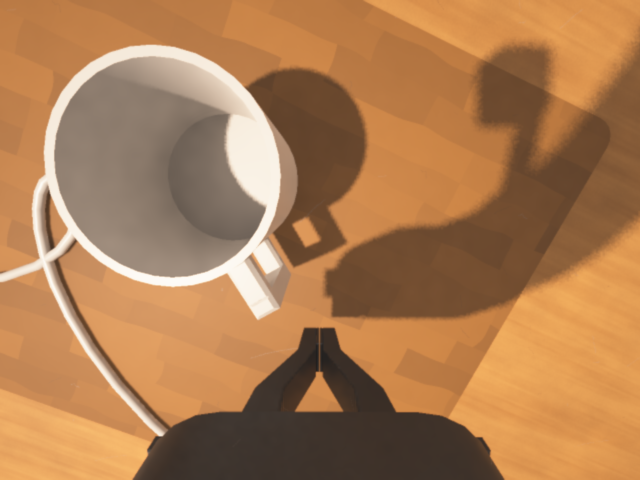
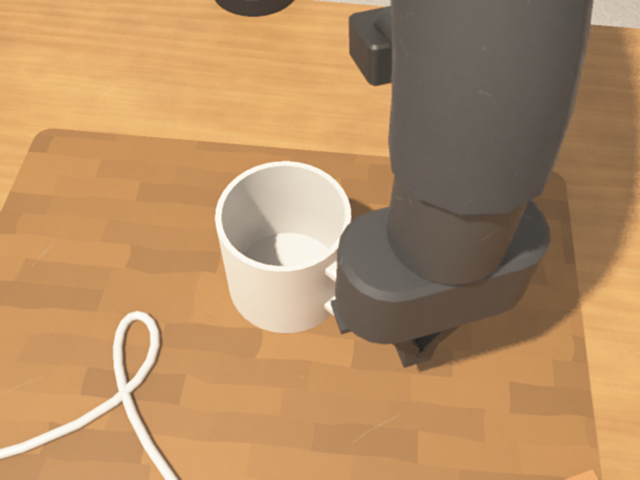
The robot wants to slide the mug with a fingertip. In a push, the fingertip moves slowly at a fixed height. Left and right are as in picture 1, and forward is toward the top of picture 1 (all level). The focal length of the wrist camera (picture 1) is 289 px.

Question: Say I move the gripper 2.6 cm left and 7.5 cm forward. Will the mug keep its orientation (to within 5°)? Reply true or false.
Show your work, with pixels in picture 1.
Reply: The push goes from (319, 340) to (273, 216).
In picture 1, it goes mostly up.
The center of mass is at (218, 187).
The push's line passes right of the center of mass.
Pushing up, right of the center of mass, turns it counterclockwise.
Answer: false

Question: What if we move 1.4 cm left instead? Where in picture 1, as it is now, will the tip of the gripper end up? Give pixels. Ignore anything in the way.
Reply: (296, 340)
